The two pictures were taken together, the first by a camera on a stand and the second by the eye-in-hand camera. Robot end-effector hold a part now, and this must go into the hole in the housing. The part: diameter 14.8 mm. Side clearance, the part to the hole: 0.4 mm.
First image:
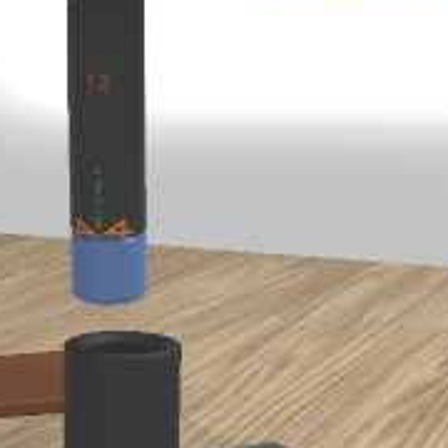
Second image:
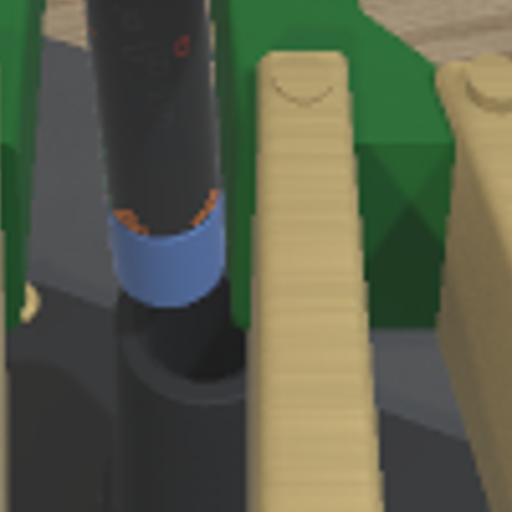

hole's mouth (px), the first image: (122, 343)
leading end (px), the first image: (109, 295)
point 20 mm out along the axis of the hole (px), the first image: (123, 245)
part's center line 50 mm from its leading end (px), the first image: (105, 39)
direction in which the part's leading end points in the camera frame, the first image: [0.05, 0.95, 0.30]
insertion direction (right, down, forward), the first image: [0.02, 0.97, 0.23]
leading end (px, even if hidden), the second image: (169, 259)
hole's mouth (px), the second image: (202, 317)
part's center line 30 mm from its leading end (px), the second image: (153, 89)
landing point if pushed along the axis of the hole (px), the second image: (168, 316)
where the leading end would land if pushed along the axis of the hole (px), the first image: (108, 347)
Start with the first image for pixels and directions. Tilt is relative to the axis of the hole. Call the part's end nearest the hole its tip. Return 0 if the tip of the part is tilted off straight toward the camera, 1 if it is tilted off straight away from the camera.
1
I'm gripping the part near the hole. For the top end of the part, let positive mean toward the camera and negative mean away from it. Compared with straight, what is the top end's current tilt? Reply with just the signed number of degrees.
4
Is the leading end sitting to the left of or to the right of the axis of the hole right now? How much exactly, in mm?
left, 3 mm
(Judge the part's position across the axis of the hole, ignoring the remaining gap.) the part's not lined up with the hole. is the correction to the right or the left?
to the right
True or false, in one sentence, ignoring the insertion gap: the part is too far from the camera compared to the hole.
False, it is not too far from the camera.
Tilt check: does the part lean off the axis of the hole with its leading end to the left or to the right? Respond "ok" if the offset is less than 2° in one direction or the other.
ok
